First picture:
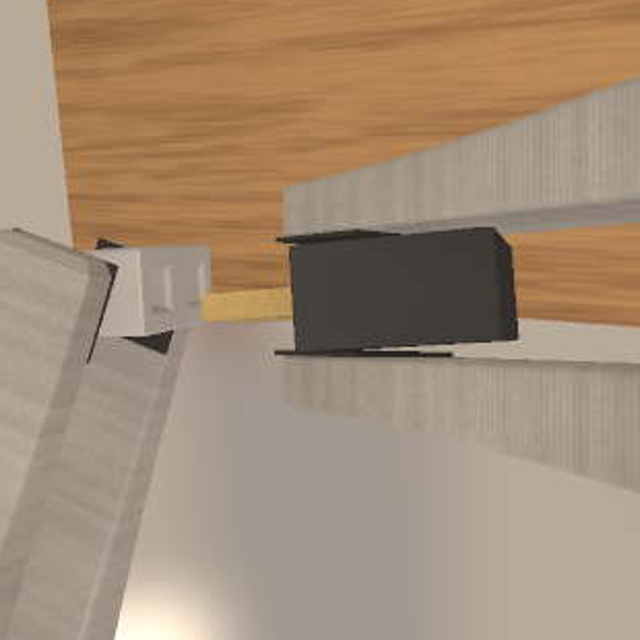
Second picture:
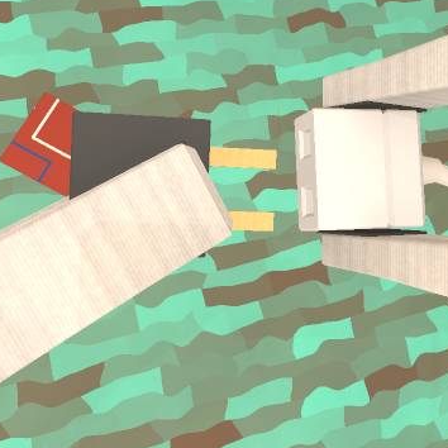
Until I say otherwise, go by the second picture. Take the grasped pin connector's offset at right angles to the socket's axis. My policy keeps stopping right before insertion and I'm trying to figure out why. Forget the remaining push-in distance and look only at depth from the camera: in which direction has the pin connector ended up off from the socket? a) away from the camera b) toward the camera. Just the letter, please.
b
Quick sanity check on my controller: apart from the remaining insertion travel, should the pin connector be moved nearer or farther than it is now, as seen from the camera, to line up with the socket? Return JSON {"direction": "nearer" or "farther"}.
{"direction": "farther"}
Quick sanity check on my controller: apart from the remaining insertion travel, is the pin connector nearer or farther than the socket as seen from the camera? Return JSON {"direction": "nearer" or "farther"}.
{"direction": "nearer"}
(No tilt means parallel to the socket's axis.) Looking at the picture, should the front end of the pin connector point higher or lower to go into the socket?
higher
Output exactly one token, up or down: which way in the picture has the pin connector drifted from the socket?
down
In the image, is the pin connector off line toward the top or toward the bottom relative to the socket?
Toward the bottom
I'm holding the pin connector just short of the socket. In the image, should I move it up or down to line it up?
up
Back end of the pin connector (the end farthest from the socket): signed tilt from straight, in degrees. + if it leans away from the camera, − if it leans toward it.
3°
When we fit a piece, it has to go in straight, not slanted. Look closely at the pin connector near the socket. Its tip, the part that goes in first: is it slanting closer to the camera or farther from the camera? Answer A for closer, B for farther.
A
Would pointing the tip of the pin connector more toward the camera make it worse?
Yes
